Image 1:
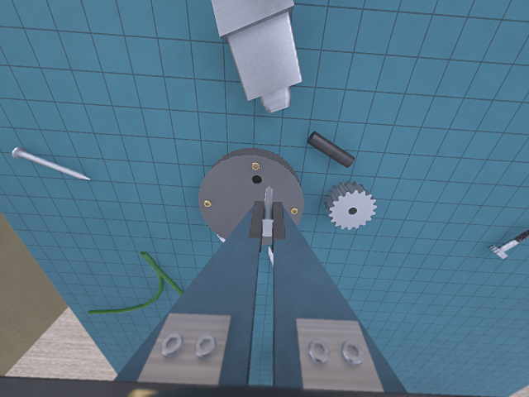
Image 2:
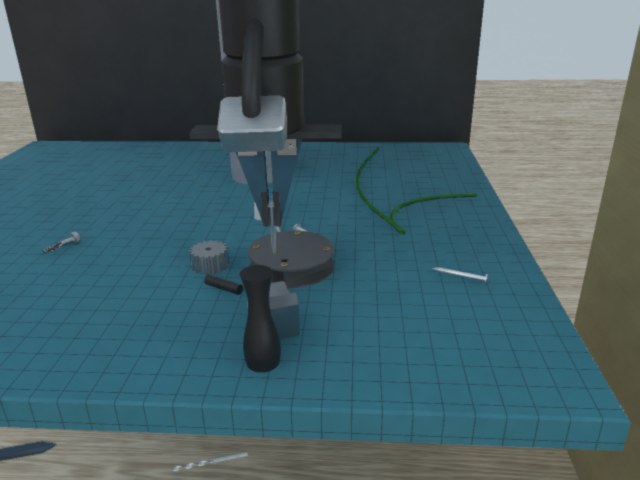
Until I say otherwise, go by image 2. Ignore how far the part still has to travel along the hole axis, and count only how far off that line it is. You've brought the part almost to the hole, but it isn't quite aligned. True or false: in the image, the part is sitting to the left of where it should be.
True
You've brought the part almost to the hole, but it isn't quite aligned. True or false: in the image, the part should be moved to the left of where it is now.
False
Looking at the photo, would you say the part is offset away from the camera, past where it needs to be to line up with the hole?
Yes
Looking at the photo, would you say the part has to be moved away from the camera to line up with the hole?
No
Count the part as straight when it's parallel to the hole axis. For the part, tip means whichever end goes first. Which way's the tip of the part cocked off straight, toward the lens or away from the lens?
Away
